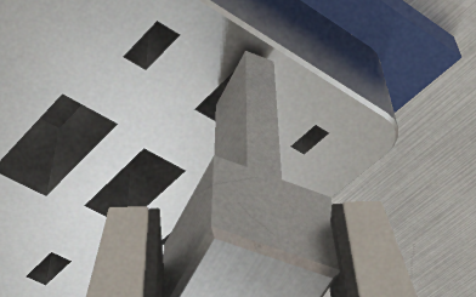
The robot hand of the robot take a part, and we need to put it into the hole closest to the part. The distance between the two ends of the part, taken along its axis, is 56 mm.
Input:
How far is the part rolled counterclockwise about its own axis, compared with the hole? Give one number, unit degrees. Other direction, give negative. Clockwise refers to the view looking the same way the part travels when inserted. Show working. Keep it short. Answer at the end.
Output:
Across its leading end, its midline runs from (230, 78) to (258, 89)
Matched to the hole, that would run from (232, 75) to (256, 91)
So it's rolled about 15° counterclockwise
So: 15
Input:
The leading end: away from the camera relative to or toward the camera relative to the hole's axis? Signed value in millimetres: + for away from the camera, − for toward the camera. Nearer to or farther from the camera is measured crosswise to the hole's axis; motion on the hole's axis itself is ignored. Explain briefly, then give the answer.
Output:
Leading end at (244, 83), hole at (234, 95)
Gap along the axis ≈ 2.4 mm
Pushed straight in, it lands at (244, 76)
Its miss has a component of 18.4 px toward the camera
Scale that way ≈ 3.62 px/mm
Offset = 18.4 / 3.62 = 5.1 mm
So: -5.1
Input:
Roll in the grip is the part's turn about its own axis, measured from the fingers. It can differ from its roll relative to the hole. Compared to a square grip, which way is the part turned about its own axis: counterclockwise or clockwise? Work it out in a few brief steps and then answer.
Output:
Across its leading end, its midline runs from (230, 78) to (258, 89)
Square in the fingers, that would run from (229, 83) to (259, 83)
So it's rolled about 24° clockwise
So: Clockwise
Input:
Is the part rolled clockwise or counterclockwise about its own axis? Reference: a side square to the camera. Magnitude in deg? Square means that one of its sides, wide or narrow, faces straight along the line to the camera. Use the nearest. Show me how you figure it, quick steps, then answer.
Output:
Across its leading end, its midline runs from (230, 78) to (258, 89)
Square to the camera, that would run from (229, 83) to (259, 83)
So it's rolled about 25° clockwise
So: Clockwise, 25 deg
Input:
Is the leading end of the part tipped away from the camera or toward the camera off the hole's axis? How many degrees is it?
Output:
Away, 7 deg
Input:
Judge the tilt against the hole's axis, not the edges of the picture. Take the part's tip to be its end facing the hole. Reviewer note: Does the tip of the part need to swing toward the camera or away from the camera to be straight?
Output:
The tip needs to swing 7° toward the camera.
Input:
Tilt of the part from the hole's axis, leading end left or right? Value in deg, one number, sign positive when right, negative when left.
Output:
2
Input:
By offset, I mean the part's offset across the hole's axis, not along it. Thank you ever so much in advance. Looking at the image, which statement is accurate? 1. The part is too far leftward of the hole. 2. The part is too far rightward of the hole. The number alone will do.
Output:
2
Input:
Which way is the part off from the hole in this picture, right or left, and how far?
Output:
Right, 2.3 mm
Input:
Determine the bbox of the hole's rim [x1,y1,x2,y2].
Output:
[193, 61, 275, 126]
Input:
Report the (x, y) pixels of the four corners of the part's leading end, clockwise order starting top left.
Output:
(245, 50), (273, 61), (243, 115), (216, 105)
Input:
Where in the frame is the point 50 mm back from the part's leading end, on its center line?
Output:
(246, 272)
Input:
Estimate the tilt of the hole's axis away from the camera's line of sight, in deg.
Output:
42 deg
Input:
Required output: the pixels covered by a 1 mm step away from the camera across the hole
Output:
3.6
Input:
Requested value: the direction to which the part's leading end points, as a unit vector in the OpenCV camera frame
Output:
[0.00, -0.45, 0.89]
